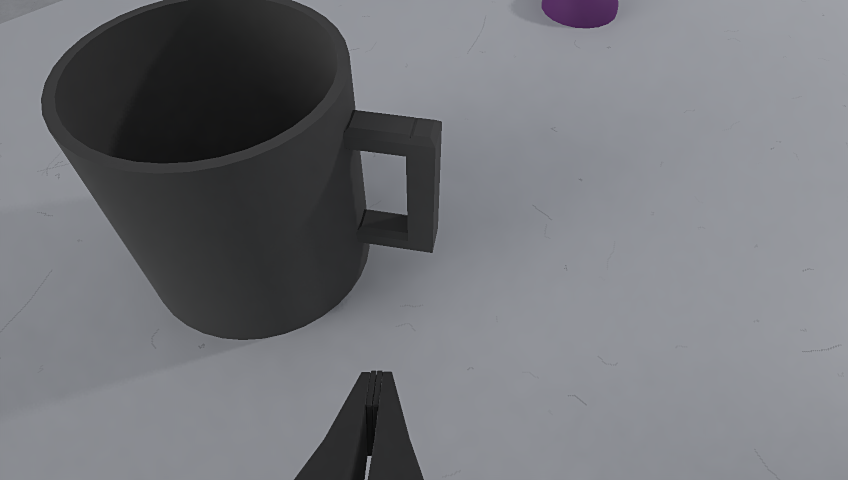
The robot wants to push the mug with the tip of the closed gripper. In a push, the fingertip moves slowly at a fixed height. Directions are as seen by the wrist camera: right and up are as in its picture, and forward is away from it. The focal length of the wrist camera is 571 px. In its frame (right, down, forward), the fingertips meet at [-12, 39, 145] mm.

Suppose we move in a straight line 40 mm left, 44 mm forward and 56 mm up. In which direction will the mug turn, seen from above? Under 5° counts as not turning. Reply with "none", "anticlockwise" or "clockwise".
none
